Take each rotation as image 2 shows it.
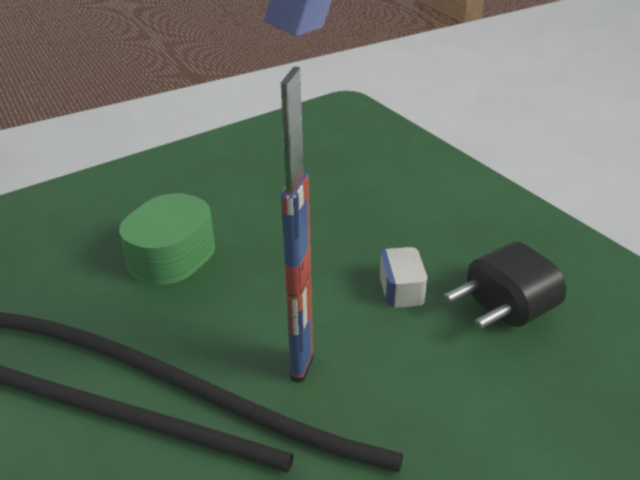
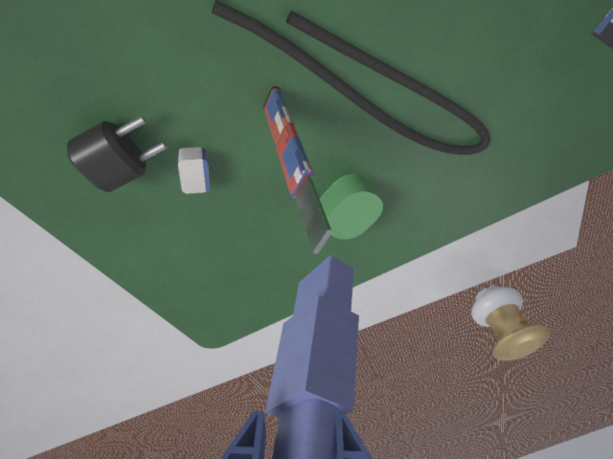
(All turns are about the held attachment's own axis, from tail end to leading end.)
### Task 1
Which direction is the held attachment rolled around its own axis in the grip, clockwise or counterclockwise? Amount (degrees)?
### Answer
clockwise, 31.2 degrees
